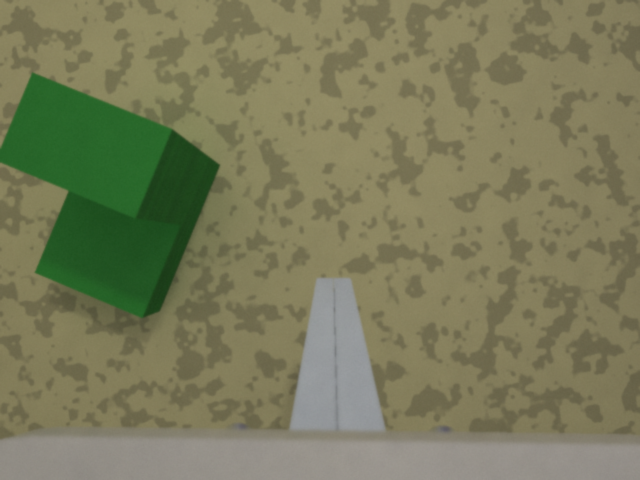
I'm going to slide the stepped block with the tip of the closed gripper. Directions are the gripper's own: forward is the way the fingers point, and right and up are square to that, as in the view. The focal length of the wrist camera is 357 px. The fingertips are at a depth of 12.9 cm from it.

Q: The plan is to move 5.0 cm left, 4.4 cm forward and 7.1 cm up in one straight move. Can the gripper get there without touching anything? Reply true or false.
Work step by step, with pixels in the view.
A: Path of the gripper's tip: (333, 282) to (198, 53)
Height above the table: 4.6 cm to 4.6 cm
Nothing is in the way.
Answer: true

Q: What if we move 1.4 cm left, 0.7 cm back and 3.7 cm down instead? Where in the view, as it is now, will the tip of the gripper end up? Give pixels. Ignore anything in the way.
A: (297, 367)

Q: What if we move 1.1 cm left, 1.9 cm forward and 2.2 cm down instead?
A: (308, 296)
